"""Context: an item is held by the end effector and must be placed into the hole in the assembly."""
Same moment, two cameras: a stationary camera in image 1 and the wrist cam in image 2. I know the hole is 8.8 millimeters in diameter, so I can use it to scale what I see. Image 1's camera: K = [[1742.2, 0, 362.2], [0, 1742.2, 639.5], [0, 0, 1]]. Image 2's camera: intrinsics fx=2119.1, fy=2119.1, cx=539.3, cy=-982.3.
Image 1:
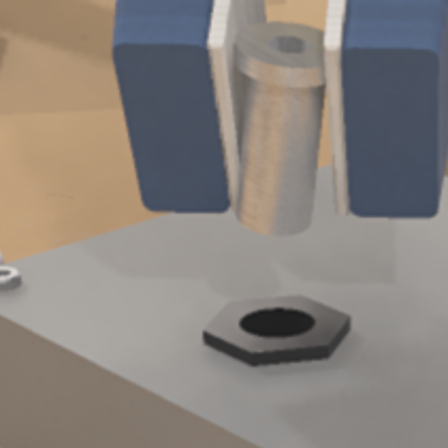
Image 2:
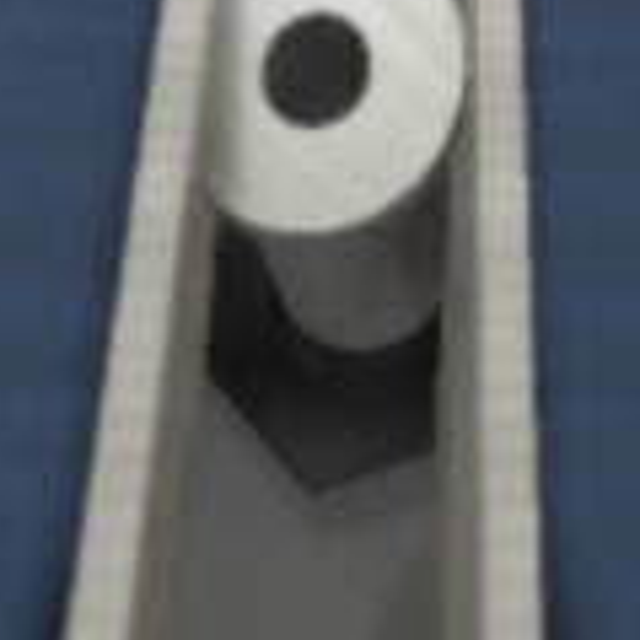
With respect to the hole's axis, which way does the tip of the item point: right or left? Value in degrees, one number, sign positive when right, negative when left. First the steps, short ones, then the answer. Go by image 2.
Tip at [365, 242]
10 mm back along its center line: [342, 160]
If it were straight, that would be at [371, 196]
The difference has a component of 30.8 px left
At about 24.51 px/mm, that's 30.8 / 24.51 = 1.3 mm
Its tail end leans asin(1.3 / 10) = 7° that way, so its tip points right
So: 7
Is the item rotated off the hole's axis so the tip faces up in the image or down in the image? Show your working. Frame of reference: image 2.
Tip at [365, 242]
10 mm back along its center line: [342, 160]
If it were straight, that would be at [371, 196]
The difference has a component of 36.3 px up in the image
At about 27.44 px/mm, that's 36.3 / 27.44 = 1.3 mm
Its tail end leans asin(1.3 / 10) = 7° that way, so its tip points down in the image
So: down
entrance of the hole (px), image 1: [277, 322]
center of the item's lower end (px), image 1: [274, 217]
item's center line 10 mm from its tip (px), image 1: [281, 132]
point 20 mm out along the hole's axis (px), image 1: [271, 148]
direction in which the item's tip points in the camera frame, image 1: [-0.11, 0.74, 0.66]
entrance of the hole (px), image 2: [359, 284]
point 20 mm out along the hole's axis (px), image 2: [369, 202]
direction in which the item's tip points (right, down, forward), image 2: [0.04, 0.73, 0.68]
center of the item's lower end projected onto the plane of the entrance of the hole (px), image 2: [359, 289]
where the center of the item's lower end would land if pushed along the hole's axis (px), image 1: [277, 321]
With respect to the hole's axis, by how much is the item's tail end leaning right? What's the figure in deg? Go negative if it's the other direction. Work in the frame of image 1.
6
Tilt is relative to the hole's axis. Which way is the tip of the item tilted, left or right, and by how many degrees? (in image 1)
Left, 6 degrees
